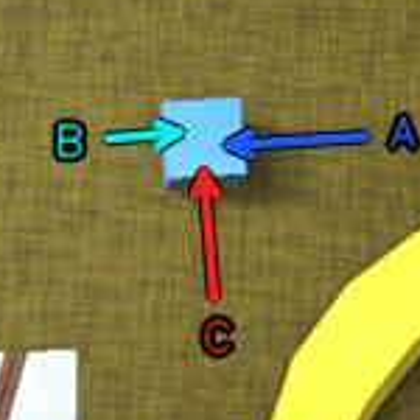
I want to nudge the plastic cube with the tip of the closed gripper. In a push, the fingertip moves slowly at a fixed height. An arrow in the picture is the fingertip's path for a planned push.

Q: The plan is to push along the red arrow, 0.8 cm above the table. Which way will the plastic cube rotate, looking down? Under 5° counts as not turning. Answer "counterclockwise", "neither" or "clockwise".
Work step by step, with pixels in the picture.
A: The push goes from (214, 297) to (203, 172).
In the picture, it goes mostly up.
The center of mass is at (201, 145).
The push's line passes through the center of mass.
Pushing up, through the center of mass, slides it with almost no turn.
Answer: neither
